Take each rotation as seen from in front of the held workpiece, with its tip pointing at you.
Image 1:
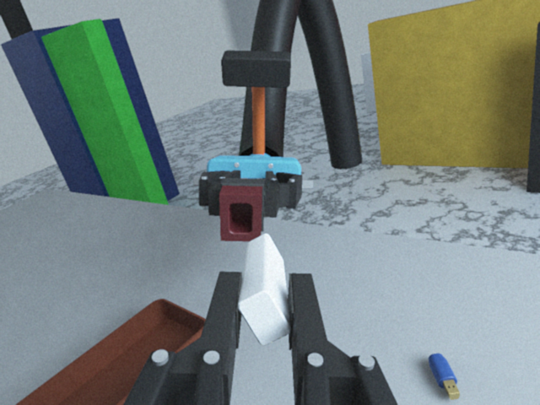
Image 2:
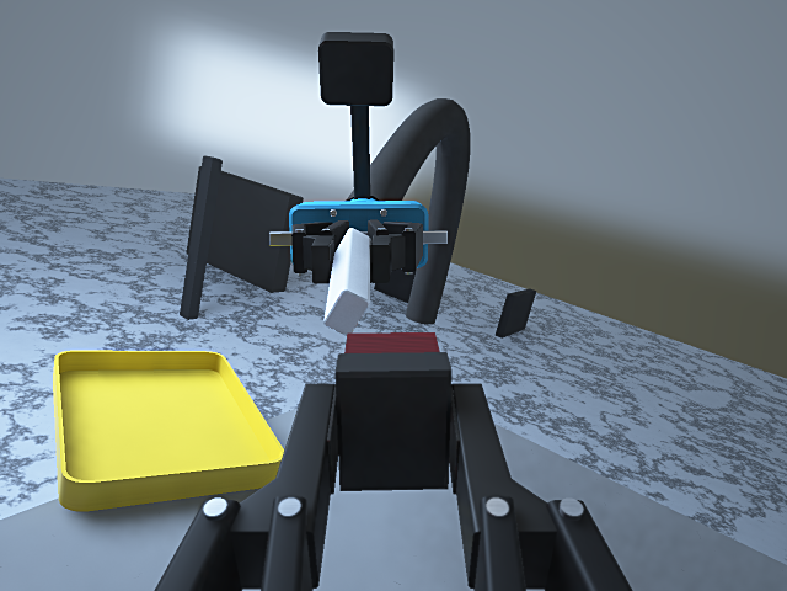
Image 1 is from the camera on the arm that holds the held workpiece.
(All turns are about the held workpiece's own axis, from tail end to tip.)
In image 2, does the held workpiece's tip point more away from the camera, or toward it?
toward

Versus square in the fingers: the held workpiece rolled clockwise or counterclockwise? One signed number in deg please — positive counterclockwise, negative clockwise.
-30
